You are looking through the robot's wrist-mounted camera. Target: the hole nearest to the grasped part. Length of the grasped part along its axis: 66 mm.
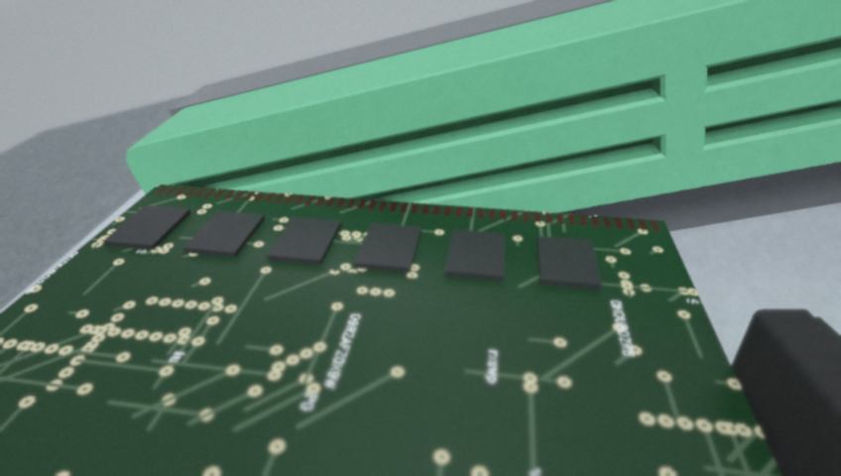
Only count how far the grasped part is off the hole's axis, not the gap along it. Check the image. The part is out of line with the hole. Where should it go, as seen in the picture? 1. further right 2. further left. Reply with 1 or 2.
1
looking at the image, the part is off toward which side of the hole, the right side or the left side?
the left side
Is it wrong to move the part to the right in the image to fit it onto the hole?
No
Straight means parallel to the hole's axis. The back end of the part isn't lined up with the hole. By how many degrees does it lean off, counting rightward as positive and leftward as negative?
-5°
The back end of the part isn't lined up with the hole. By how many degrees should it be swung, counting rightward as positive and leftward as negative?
+5°
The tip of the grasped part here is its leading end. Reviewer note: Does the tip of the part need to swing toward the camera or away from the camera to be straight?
The tip needs to swing 2° away from the camera.
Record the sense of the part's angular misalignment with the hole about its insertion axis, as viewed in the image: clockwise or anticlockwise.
clockwise
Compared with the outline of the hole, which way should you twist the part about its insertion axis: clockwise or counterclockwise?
Twist it counterclockwise.
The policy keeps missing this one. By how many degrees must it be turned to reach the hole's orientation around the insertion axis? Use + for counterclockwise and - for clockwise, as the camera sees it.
14°
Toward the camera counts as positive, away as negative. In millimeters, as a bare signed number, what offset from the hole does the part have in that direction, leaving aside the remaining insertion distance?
2.5
